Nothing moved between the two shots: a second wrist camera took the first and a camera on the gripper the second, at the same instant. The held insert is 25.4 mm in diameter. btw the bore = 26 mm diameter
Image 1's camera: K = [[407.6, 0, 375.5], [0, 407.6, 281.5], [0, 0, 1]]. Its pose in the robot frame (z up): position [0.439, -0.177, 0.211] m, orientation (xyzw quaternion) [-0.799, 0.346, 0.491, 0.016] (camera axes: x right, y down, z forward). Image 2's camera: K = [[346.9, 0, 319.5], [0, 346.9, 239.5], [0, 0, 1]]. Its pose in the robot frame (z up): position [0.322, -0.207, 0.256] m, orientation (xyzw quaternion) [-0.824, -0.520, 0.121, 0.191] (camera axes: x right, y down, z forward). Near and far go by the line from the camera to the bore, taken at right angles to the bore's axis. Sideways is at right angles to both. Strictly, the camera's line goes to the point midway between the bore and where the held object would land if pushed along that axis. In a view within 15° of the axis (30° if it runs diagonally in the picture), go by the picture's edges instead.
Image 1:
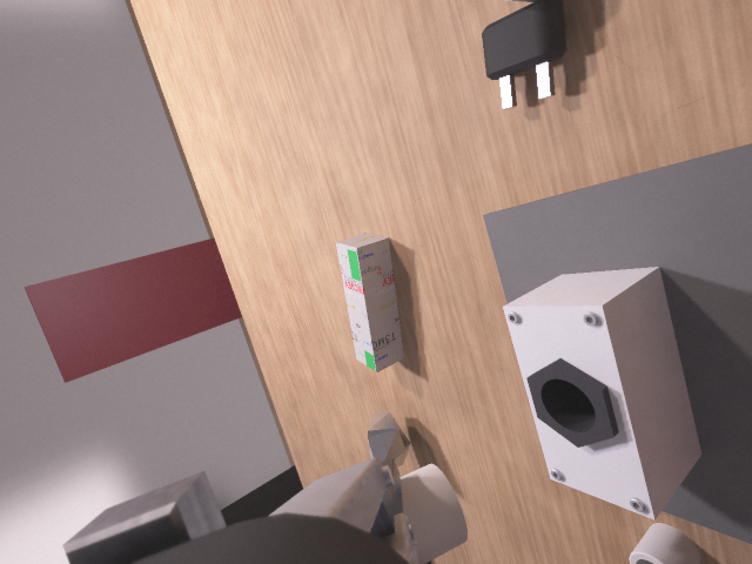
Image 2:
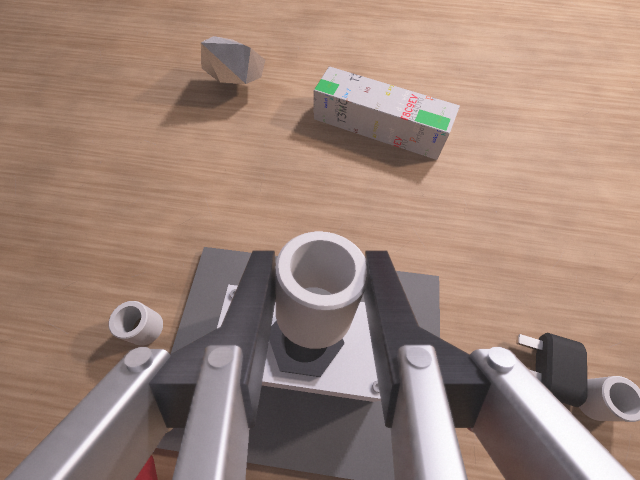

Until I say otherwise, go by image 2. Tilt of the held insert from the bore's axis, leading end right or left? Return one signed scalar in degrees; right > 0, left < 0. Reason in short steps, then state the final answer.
Leading end at [314, 310]
20 mm back along its center line: [320, 278]
If it were straight, that would be at [313, 292]
The difference has a component of 7.4 px right
At about 3.58 px/mm, that's 7.4 / 3.58 = 2.1 mm
Its tail end leans asin(2.1 / 20) = 6° that way, so its leading end points left
Answer: -6

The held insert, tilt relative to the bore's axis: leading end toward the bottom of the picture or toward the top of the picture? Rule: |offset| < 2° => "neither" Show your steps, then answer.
Leading end at [314, 310]
20 mm back along its center line: [320, 278]
If it were straight, that would be at [313, 292]
The difference has a component of 14.6 px toward the top of the picture
At about 3.42 px/mm, that's 14.6 / 3.42 = 4.3 mm
Its tail end leans asin(4.3 / 20) = 12° that way, so its leading end points toward the bottom of the picture
Answer: Down

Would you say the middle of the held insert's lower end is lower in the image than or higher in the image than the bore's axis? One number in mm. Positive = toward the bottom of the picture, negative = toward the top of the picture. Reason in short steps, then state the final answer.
Leading end at [314, 310], bore at [305, 337]
Gap along the axis ≈ 80.6 mm
Pushed straight in, it lands at [316, 349]
Its miss has a component of 12.1 px toward the bottom of the picture
Scale that way ≈ 1.9 px/mm
Offset = 12.1 / 1.9 = 6.4 mm
Answer: +6.4
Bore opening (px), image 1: [566, 405]
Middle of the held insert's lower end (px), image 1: [446, 501]
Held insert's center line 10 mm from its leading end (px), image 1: [420, 514]
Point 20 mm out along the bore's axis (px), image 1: [541, 427]
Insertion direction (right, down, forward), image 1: [0.80, -0.31, 0.52]
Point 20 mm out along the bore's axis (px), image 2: [303, 329]
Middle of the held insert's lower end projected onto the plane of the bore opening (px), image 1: [574, 393]

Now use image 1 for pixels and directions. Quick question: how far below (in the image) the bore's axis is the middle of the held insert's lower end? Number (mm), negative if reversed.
-1.6
